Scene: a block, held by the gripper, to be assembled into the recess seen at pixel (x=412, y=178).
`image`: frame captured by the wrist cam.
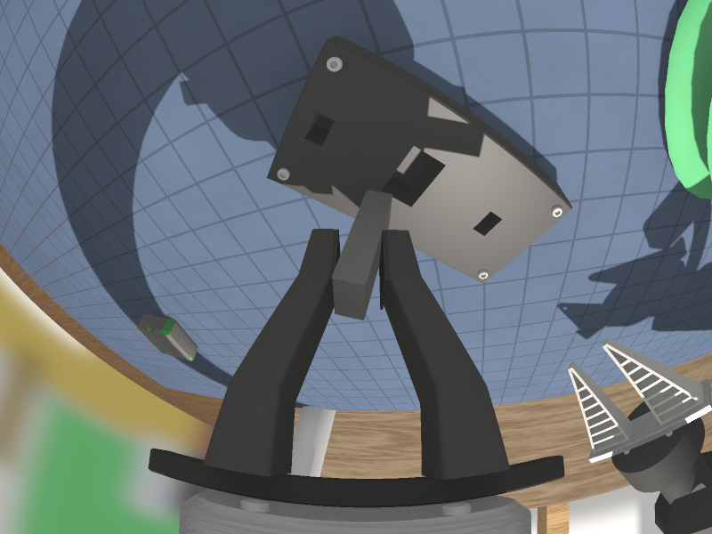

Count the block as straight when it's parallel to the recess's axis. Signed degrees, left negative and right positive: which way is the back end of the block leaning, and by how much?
-7°

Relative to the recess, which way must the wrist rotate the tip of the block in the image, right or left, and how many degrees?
Left, 7 degrees

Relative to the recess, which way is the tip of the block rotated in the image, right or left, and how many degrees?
Right, 7 degrees

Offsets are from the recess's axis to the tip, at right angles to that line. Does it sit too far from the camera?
Yes.

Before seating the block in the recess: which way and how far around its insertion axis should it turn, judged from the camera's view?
clockwise 26°

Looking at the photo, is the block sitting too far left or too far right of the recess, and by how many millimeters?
Too far left, 11.1 mm

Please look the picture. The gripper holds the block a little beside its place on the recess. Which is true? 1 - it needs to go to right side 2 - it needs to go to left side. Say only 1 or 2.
1

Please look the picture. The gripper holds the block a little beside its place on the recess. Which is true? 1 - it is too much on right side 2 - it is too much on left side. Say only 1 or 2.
2
